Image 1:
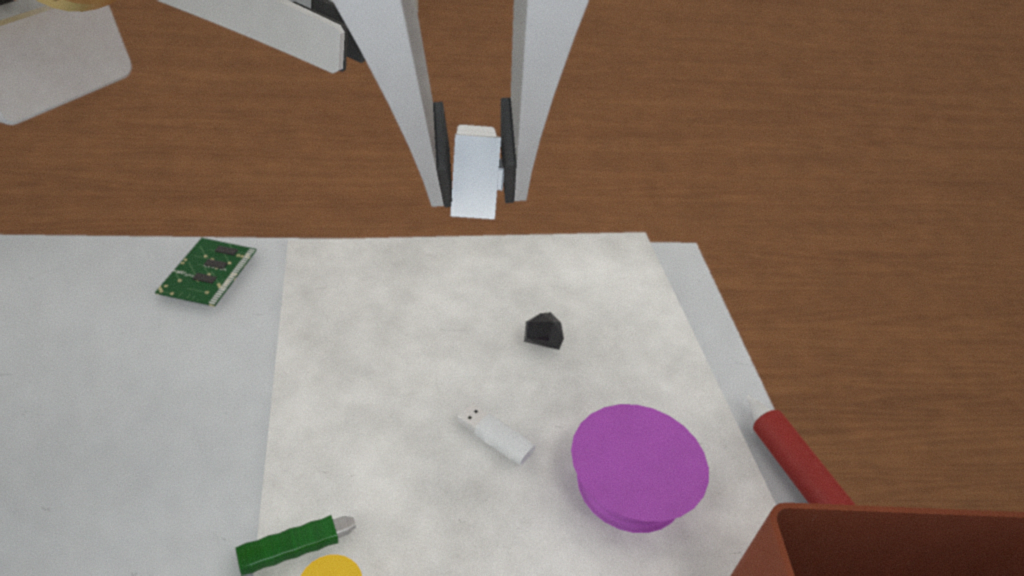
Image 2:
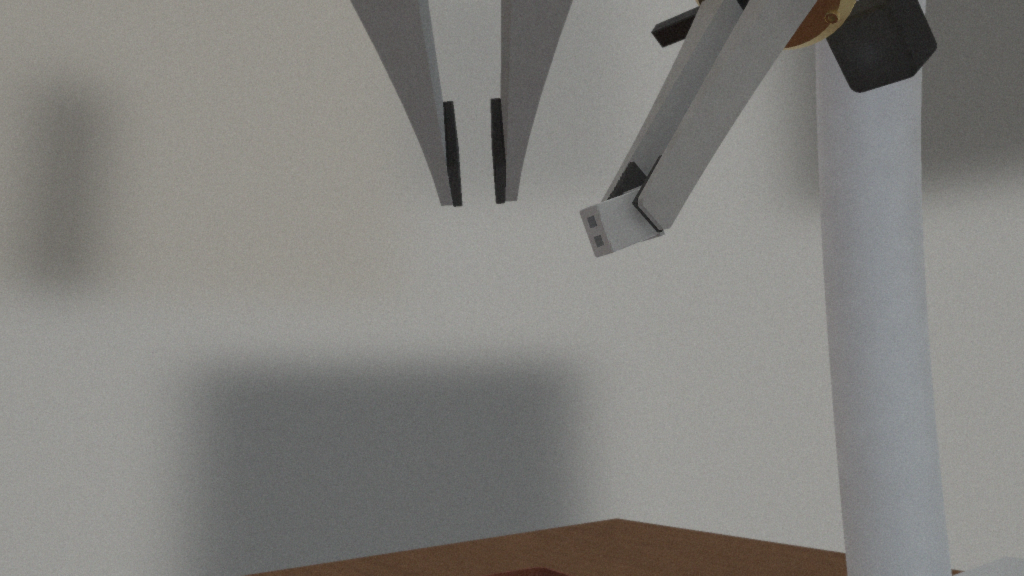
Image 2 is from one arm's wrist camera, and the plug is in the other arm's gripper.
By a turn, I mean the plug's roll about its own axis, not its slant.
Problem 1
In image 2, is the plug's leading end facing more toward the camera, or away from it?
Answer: Toward
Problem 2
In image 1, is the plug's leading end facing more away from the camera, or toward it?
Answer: Away
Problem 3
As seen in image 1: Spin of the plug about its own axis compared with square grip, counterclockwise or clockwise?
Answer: Clockwise
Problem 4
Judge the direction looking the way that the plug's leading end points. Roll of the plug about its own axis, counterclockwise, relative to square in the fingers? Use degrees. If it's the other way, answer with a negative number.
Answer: -8
